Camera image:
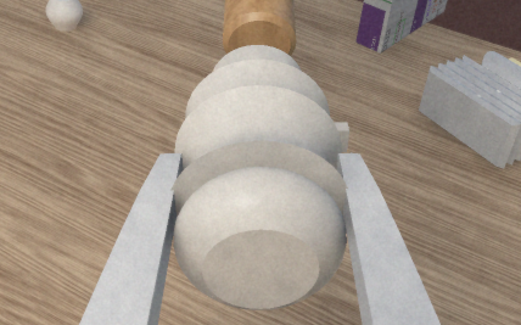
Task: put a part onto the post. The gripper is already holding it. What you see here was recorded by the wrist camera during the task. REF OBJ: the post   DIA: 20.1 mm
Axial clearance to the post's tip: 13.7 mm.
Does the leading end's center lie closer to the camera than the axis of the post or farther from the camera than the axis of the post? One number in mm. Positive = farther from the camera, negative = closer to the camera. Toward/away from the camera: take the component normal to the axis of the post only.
2
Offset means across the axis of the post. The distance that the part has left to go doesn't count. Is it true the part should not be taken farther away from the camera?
Yes
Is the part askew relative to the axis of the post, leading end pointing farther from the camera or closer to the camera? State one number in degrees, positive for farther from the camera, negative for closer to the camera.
9
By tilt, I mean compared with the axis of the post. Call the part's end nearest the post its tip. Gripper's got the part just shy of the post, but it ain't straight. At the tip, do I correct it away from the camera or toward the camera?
Toward
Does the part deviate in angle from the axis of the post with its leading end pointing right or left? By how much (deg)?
left, 1°
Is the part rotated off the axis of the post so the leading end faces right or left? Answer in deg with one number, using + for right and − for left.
-1
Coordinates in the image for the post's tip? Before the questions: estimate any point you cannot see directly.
(259, 45)
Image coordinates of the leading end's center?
(257, 85)
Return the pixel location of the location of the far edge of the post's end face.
(259, 69)
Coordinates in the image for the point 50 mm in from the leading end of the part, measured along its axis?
(259, 222)
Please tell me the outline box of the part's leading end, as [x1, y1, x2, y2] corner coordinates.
[210, 44, 303, 122]
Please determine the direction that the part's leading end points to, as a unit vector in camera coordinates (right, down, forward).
[-0.03, -0.60, 0.80]
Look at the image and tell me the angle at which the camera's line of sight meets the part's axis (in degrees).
33°
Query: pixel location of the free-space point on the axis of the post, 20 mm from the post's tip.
(259, 96)
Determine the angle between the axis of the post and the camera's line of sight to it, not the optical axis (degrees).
39°
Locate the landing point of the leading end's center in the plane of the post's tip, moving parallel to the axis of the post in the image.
(257, 51)
